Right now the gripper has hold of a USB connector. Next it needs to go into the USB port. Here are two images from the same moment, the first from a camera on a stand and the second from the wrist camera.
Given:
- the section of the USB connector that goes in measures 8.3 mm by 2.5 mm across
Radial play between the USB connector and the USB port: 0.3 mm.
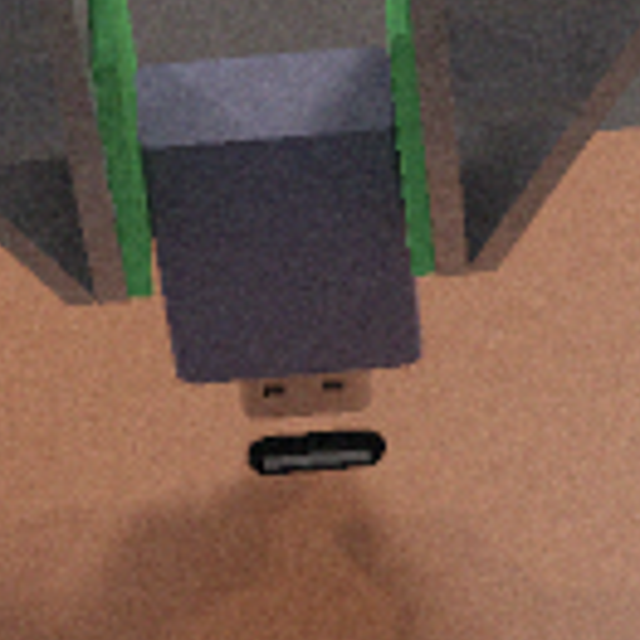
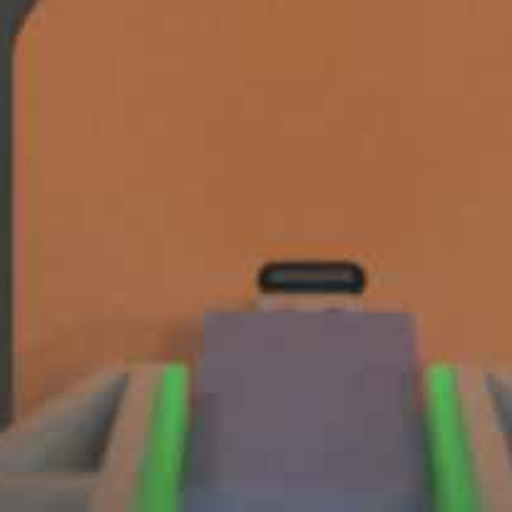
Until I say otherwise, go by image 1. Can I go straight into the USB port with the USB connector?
Yes. It's lined up and straight, so slide it straight in.

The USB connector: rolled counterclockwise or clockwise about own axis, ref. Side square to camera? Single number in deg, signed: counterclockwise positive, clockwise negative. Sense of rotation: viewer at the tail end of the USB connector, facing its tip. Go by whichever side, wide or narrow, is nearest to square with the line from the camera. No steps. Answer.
-4

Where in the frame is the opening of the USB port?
(316, 451)

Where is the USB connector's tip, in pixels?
(307, 402)

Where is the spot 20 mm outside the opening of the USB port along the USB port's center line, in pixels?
(291, 266)

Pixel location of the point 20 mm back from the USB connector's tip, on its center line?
(280, 212)

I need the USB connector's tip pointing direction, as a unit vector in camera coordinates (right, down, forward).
[0.00, 0.57, 0.82]

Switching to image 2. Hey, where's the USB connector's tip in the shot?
(310, 309)

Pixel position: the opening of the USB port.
(311, 280)

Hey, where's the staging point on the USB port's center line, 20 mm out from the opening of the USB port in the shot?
(311, 400)

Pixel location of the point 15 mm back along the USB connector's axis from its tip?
(308, 403)

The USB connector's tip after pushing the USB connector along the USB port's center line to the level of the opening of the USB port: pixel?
(310, 280)

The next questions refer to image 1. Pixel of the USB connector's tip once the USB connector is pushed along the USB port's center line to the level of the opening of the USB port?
(314, 451)
